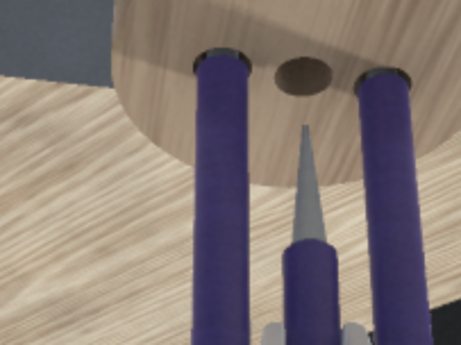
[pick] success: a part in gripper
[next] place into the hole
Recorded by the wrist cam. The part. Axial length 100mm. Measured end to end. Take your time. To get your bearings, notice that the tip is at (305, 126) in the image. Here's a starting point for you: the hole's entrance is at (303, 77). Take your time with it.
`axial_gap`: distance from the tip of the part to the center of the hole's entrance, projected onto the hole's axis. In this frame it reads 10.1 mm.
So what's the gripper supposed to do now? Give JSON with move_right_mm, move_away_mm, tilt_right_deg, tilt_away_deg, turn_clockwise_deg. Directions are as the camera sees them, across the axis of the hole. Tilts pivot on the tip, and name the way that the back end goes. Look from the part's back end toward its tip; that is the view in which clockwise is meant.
{"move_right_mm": 0.0, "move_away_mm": -0.5, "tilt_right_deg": 0, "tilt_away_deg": 0, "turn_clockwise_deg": 0}

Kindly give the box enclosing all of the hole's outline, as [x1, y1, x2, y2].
[274, 57, 332, 96]

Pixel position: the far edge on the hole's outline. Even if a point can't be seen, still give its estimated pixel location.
(304, 96)

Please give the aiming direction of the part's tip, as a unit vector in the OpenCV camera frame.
[0.00, -0.89, 0.46]

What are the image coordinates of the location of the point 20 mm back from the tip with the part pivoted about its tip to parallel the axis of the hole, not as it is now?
(309, 226)

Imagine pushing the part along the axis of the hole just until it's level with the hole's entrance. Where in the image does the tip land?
(303, 79)

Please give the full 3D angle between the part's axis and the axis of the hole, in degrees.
0°
